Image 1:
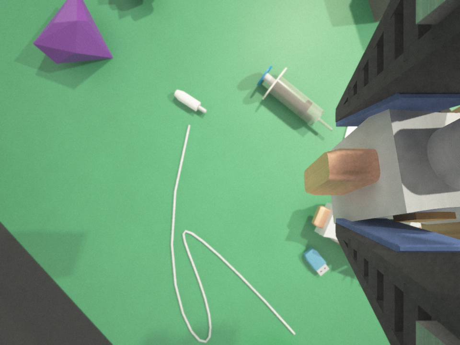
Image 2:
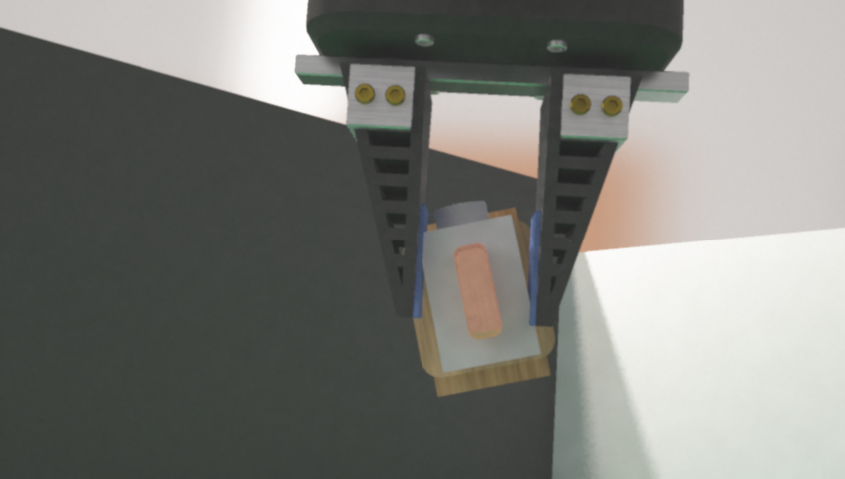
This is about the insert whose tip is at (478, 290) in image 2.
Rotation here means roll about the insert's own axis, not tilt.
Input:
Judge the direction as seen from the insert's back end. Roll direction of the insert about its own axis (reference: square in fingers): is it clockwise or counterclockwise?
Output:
clockwise
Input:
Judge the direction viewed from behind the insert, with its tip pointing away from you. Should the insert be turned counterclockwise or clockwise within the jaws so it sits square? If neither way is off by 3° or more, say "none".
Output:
counterclockwise
